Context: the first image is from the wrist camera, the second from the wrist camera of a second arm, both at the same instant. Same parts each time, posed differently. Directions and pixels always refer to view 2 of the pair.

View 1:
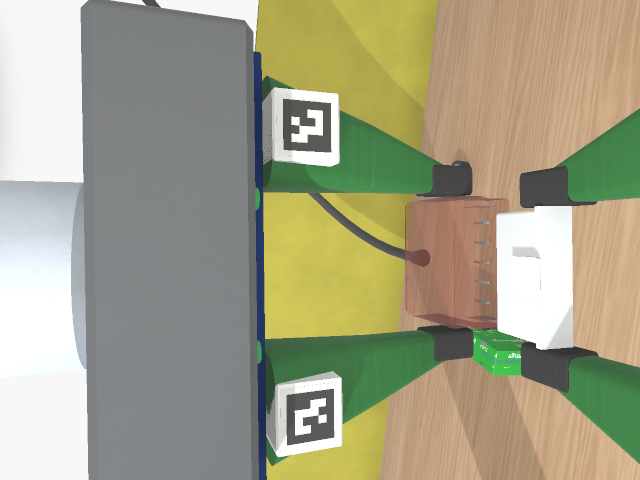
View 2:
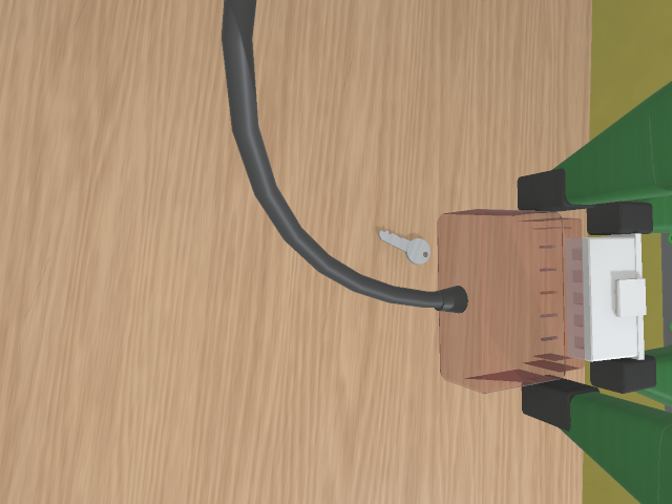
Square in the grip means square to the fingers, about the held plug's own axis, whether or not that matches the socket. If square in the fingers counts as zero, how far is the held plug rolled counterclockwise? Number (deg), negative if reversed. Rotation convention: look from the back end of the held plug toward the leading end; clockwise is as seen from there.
0
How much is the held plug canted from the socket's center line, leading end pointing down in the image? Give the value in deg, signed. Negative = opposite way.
-1
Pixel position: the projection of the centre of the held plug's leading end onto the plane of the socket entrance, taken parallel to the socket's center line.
(560, 299)
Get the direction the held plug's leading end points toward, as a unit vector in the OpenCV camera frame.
[-0.95, 0.02, -0.30]

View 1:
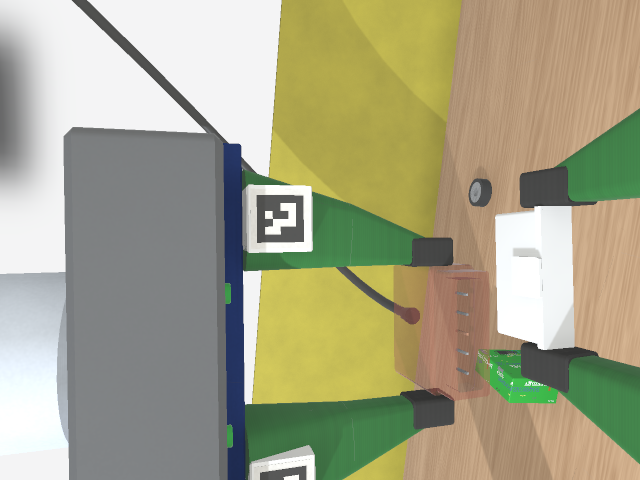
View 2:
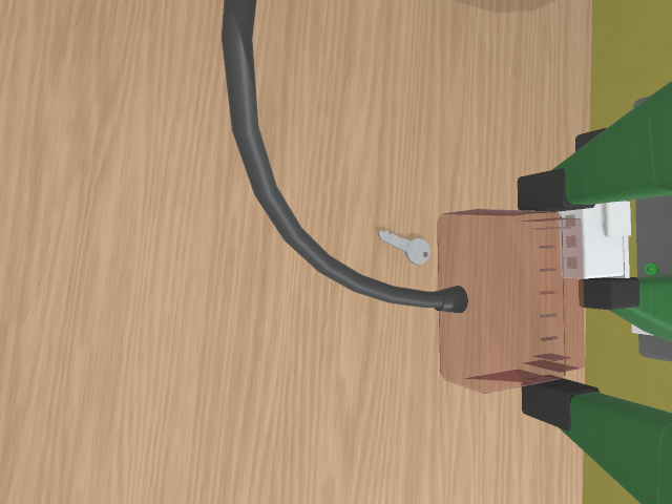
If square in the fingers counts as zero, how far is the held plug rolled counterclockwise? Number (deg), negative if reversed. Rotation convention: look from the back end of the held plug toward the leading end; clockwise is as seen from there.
0
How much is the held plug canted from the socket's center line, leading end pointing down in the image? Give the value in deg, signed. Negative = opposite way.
1
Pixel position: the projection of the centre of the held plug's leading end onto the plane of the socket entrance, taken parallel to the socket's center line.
(543, 220)
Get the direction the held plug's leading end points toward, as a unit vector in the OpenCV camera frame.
[-0.92, 0.04, -0.39]

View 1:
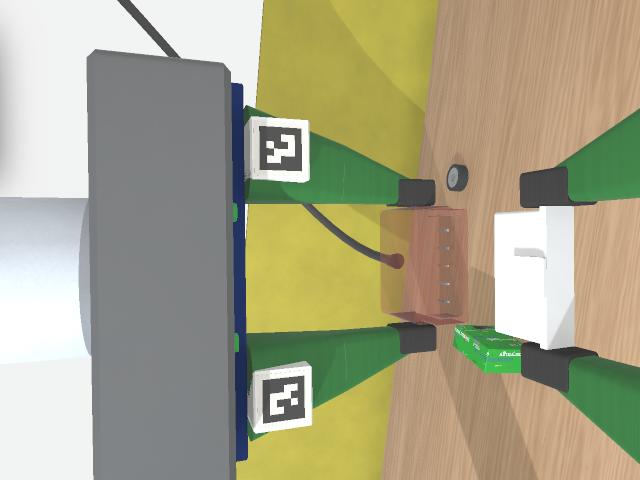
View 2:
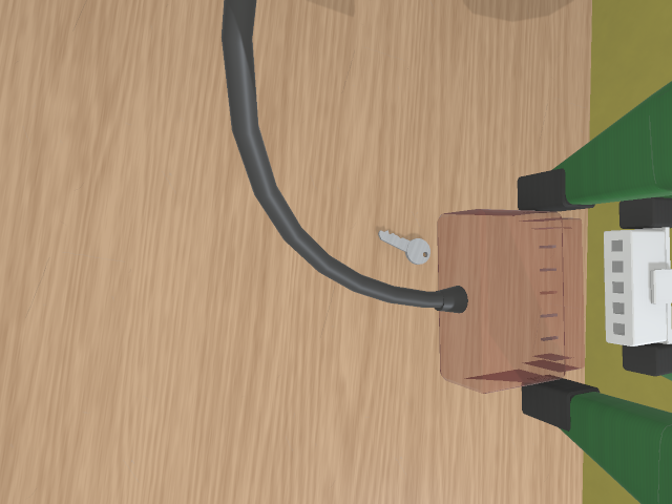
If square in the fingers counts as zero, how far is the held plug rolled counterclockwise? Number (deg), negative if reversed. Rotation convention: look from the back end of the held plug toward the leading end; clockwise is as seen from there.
0
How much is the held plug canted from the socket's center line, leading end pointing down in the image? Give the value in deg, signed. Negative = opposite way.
0
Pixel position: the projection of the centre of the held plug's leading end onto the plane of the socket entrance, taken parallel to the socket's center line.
(559, 291)
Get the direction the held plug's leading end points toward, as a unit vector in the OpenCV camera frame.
[-0.90, 0.01, -0.44]

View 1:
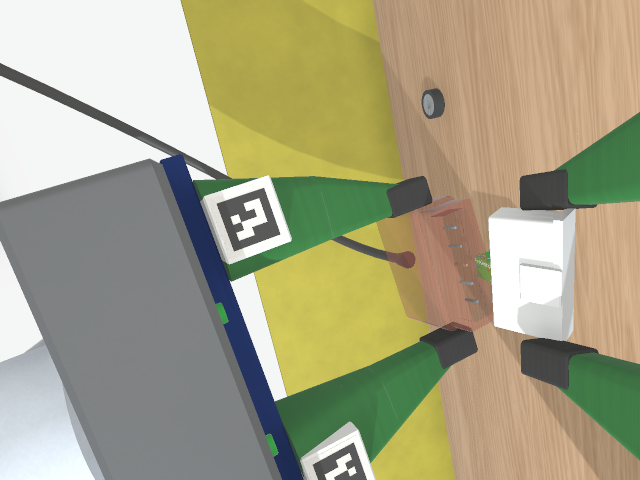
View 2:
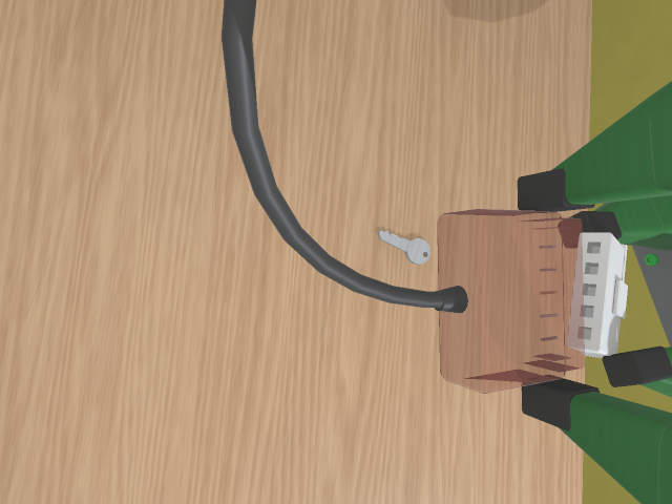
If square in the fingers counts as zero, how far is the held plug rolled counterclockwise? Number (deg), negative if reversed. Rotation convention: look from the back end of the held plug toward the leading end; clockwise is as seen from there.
21
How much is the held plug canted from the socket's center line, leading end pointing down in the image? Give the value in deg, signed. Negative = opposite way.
-12
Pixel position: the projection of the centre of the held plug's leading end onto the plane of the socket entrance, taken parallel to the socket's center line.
(560, 291)
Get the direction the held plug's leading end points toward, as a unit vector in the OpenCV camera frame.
[-0.65, -0.25, -0.72]

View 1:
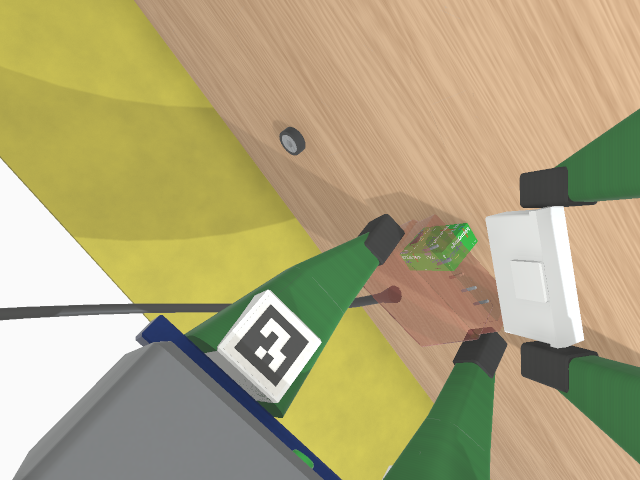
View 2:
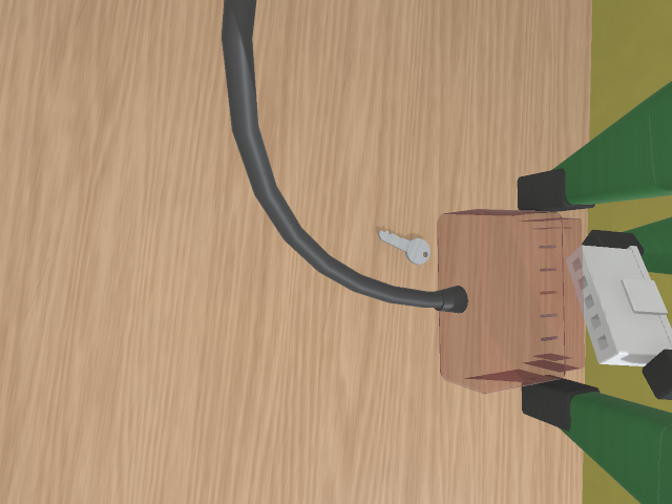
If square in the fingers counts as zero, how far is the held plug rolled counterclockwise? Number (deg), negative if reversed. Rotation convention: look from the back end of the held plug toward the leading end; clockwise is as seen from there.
11
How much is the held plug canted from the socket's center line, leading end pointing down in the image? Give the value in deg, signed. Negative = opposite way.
-8
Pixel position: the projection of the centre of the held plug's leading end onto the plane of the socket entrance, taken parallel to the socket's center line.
(560, 304)
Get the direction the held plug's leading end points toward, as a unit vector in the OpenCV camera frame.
[-0.99, -0.08, -0.12]
